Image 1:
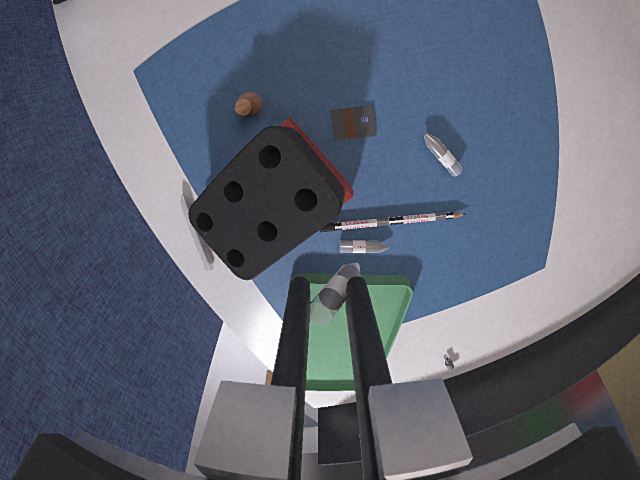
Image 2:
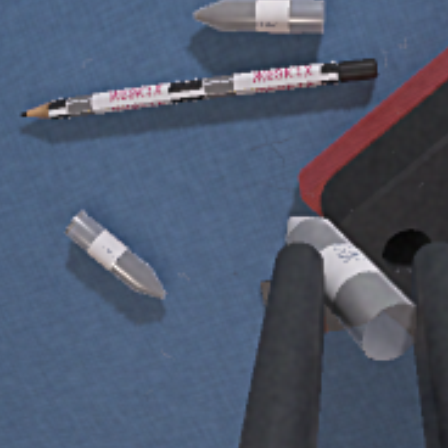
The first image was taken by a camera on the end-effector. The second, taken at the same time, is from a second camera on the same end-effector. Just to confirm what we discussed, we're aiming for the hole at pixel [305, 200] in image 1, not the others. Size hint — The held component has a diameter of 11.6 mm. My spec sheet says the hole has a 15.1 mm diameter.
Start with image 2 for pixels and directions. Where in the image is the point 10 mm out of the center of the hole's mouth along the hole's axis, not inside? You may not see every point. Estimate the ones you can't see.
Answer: (415, 269)

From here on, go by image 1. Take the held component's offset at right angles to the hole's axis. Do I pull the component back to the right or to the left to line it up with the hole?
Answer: left

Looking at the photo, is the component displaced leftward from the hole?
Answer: No

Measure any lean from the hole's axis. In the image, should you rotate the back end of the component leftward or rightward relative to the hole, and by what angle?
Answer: Rightward, 17°

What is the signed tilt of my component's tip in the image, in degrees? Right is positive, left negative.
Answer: 17°

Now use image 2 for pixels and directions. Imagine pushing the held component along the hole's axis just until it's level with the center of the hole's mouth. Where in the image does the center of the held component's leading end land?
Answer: (287, 171)

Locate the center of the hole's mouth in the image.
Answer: (407, 251)

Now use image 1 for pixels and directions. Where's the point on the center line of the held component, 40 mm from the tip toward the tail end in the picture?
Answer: (325, 305)

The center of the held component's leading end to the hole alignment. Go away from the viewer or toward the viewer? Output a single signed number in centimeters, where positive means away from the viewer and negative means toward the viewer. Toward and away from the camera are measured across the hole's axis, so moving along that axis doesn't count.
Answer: -1.65

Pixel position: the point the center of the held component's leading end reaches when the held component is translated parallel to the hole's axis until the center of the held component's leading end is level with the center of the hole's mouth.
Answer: (358, 244)

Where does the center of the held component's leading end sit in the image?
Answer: (356, 265)

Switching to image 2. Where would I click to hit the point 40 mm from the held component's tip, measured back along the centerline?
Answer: (376, 314)

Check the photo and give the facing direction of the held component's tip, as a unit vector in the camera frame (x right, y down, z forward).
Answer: [-0.44, -0.31, 0.84]

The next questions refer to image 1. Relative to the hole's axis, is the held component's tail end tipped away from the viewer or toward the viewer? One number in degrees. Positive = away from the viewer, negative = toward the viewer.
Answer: 6

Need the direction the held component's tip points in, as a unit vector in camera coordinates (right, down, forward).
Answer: [0.44, -0.35, 0.83]

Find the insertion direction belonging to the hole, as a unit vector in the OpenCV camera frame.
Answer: [0.14, -0.37, 0.92]

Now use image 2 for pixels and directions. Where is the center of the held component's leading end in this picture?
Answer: (293, 222)

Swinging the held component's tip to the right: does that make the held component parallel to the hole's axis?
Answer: Yes

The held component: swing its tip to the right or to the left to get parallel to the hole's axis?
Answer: Right
